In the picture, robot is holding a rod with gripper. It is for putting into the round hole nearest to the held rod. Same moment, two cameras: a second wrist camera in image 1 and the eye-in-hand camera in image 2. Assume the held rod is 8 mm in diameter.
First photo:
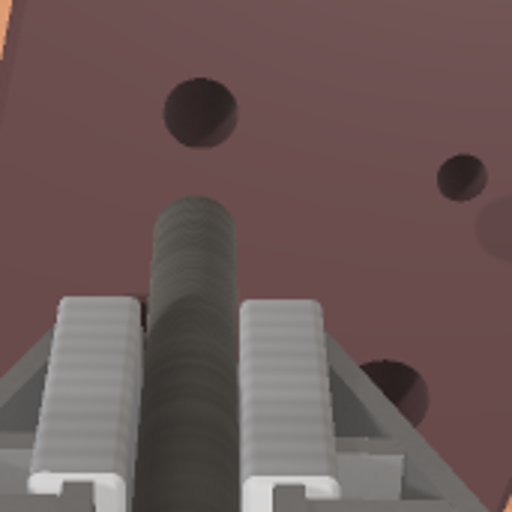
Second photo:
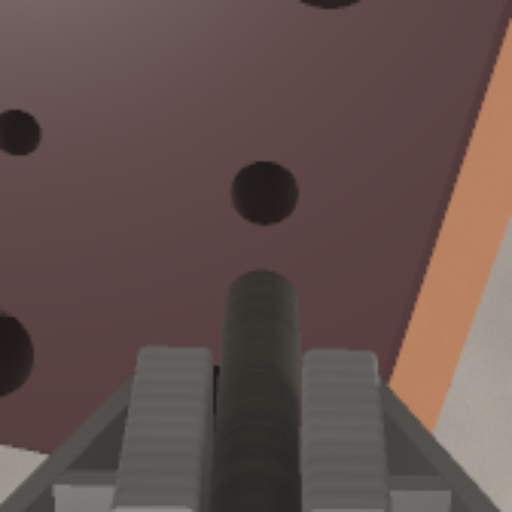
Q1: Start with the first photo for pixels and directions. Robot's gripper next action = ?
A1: It's lined up and straight, so push it straight in.
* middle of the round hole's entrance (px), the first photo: (200, 113)
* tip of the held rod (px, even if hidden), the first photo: (195, 230)
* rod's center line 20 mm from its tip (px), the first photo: (192, 328)
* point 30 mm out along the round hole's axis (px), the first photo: (197, 228)
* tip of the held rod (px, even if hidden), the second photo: (262, 300)
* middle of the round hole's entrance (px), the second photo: (264, 193)
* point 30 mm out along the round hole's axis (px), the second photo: (260, 299)
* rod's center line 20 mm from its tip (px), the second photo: (258, 391)
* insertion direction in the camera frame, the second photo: [-0.01, -0.53, 0.85]
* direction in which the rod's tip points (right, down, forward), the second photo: [-0.01, -0.53, 0.85]
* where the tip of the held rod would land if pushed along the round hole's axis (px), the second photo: (265, 193)
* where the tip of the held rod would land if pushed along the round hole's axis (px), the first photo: (199, 113)
